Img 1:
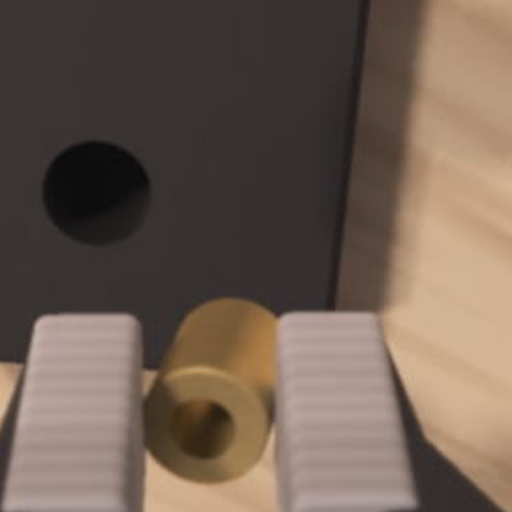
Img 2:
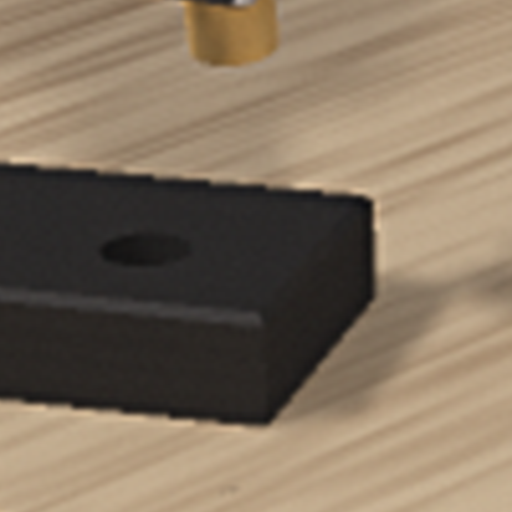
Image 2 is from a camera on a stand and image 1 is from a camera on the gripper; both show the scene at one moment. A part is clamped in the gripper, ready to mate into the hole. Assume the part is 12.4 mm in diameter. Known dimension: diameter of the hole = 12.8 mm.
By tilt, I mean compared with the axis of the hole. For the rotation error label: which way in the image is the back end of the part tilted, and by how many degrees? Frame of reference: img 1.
Left, 10°

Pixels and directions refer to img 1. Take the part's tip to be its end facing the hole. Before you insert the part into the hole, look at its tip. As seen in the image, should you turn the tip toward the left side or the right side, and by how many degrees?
The left side, 10 degrees

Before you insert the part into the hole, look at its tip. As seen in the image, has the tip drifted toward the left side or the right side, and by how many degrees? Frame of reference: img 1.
The right side, 10 degrees

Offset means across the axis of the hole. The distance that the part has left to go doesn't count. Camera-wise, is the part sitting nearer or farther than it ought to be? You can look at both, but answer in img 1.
farther

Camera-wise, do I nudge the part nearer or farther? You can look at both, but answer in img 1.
nearer

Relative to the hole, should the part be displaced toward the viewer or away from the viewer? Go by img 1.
Toward the viewer

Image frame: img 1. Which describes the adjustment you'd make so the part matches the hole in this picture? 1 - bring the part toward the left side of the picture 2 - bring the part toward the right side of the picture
1

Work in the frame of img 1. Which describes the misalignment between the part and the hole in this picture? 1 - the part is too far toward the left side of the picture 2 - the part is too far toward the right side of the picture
2

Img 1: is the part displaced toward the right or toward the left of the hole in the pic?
toward the right
